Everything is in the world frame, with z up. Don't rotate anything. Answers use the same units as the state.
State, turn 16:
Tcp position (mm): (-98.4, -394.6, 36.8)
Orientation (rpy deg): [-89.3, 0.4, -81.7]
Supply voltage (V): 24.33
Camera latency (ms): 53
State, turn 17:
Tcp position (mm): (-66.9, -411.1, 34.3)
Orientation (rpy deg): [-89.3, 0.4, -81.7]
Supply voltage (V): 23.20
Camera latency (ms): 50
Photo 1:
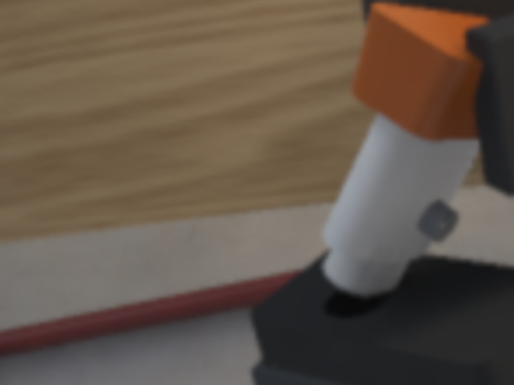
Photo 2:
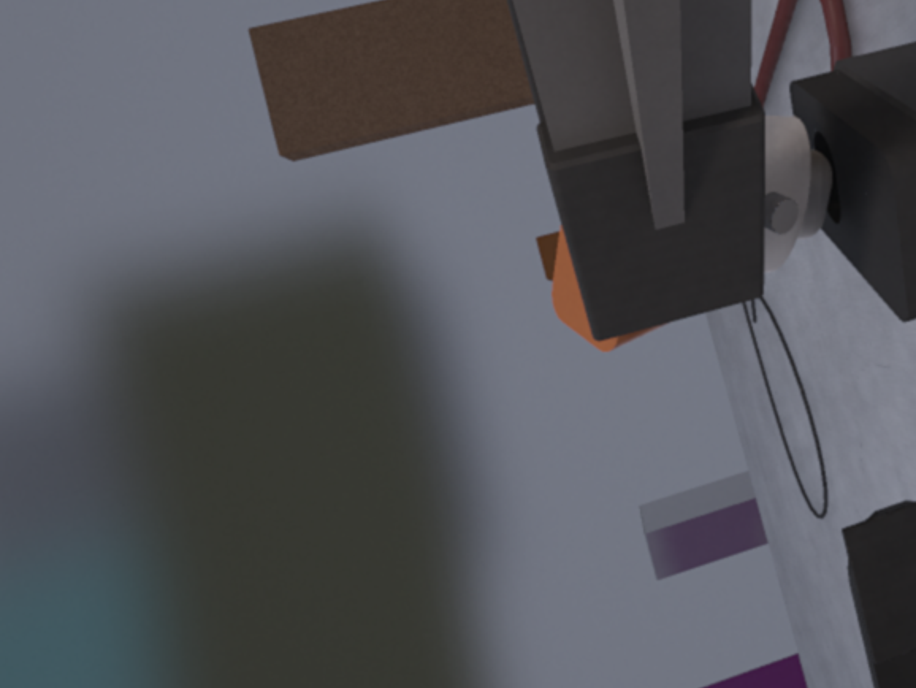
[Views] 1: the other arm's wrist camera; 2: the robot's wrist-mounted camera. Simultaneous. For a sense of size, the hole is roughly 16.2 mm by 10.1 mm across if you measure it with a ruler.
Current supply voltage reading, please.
23.20 V

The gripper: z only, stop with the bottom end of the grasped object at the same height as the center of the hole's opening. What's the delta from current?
(0.0, 0.0, -3.6)

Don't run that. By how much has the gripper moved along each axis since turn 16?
(31.5, -16.5, -2.5)
